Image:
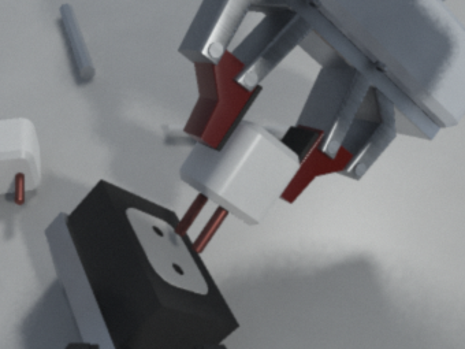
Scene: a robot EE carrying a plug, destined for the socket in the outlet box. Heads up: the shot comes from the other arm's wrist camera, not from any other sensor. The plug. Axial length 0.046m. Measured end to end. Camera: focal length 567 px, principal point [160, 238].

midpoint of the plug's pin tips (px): [186, 242]
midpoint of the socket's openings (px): [167, 249]
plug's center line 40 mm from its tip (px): [249, 149]
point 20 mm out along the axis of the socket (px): [205, 212]
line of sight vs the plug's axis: 85 deg
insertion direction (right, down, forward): [-0.65, 0.66, 0.37]
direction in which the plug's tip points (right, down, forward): [-0.56, 0.83, 0.10]
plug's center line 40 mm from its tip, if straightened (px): [266, 164]
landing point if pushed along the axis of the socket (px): [174, 253]
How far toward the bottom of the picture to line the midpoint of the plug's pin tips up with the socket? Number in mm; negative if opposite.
-2.8
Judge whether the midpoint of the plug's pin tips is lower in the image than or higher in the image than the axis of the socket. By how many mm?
lower, 2.8 mm
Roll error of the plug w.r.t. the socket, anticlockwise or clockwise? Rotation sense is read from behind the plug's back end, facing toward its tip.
clockwise
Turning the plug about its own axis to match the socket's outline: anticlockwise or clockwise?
anticlockwise
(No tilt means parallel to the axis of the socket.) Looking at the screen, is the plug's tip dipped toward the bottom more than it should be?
Yes
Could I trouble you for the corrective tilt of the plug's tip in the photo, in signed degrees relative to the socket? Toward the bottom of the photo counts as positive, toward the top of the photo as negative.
-11°
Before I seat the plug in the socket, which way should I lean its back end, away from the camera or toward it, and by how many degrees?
Toward the camera, by 16 degrees.
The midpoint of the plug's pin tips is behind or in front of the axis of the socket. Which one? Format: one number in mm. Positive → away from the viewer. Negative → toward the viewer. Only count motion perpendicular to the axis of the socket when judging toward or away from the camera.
+2.4
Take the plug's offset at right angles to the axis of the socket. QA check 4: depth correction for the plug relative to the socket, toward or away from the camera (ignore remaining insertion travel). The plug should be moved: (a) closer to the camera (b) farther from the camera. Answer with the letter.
a
